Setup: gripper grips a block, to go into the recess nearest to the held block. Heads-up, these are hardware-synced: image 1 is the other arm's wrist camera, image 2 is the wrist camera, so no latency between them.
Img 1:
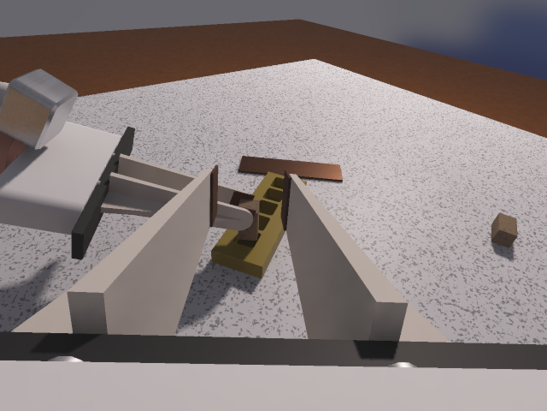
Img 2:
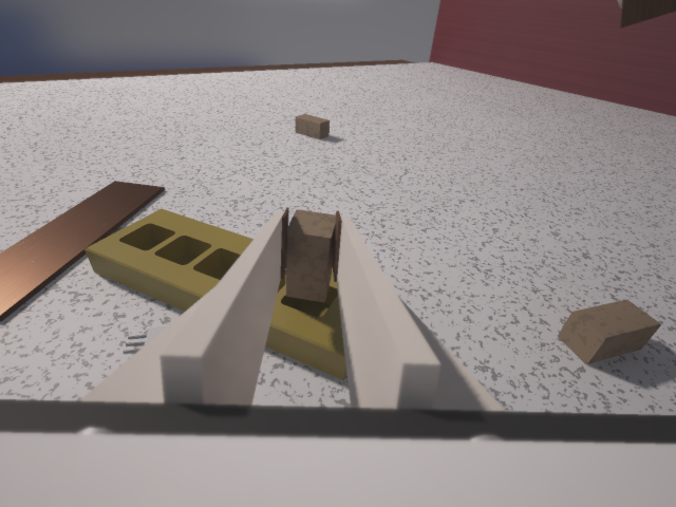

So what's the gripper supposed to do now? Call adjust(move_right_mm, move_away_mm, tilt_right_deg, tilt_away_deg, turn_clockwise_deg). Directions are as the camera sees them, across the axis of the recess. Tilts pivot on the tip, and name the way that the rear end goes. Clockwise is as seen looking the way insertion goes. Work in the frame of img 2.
adjust(0.7, -1.1, -2, 1, 17)
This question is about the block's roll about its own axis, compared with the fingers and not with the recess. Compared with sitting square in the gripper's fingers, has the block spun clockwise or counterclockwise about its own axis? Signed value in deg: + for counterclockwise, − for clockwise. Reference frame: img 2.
-9.6
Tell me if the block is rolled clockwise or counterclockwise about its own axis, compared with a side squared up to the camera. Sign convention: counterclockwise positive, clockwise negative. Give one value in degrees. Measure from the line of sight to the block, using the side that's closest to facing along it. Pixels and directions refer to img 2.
-9.5
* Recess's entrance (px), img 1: (247, 237)
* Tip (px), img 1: (248, 233)
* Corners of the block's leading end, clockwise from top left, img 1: (240, 226), (258, 227), (256, 240), (238, 239)
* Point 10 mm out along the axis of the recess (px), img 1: (247, 229)
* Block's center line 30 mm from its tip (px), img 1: (248, 206)
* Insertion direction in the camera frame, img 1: [-0.07, 0.78, 0.62]
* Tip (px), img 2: (309, 286)
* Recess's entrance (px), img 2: (310, 296)
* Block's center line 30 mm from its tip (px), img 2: (312, 224)
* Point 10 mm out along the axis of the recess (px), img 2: (311, 277)
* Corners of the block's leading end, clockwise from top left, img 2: (294, 271), (331, 277), (325, 302), (285, 296)
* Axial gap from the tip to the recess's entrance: 4.4 mm
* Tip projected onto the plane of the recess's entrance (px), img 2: (309, 294)
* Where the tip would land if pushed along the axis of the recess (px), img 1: (248, 237)
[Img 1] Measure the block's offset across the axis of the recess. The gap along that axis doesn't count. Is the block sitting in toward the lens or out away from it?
out
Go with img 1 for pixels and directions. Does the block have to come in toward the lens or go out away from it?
in
